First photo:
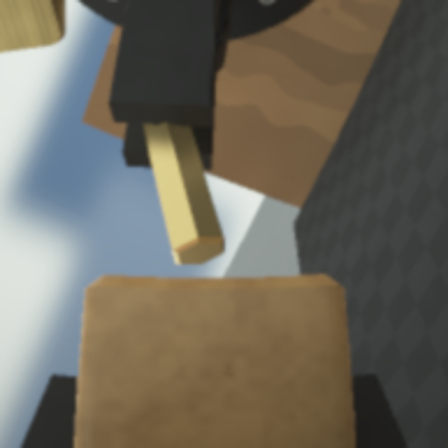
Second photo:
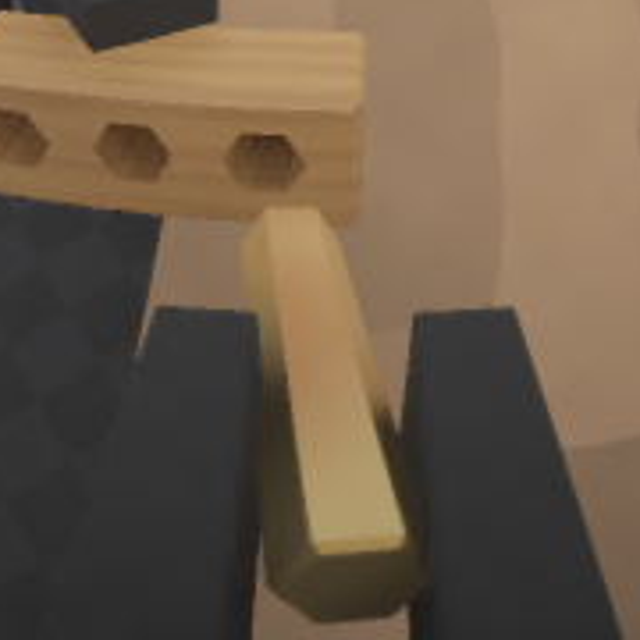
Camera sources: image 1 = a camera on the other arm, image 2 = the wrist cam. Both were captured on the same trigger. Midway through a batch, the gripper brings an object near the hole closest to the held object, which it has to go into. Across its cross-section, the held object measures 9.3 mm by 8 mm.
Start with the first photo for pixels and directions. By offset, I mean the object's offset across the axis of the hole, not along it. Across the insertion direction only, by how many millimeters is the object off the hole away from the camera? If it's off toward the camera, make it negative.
+4.2 mm

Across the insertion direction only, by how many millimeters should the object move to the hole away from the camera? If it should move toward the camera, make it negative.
-4.2 mm

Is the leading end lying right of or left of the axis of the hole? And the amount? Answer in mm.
Left, 1.1 mm

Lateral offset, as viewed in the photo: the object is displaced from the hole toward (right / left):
Left

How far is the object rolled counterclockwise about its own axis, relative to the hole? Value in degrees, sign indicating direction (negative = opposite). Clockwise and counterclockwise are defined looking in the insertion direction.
-1.6

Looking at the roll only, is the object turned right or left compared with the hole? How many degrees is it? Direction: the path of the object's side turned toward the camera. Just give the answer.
Left, 1.6 deg

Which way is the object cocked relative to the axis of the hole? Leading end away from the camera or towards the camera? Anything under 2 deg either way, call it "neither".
Towards

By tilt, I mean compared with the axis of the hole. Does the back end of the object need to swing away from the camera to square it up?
No

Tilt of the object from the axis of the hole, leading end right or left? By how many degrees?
Right, 14.2 deg

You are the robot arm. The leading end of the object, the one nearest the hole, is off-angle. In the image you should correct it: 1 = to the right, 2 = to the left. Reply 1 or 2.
2
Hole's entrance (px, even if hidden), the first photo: (207, 339)
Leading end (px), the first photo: (200, 253)
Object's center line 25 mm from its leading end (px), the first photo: (167, 132)
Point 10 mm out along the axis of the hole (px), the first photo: (208, 271)
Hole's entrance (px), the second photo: (263, 164)
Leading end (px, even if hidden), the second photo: (289, 241)
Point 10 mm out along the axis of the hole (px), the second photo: (251, 221)
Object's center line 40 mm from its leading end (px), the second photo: (349, 552)
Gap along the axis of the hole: 13.9 mm
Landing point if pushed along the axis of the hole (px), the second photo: (301, 157)
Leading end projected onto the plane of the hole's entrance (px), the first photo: (199, 342)
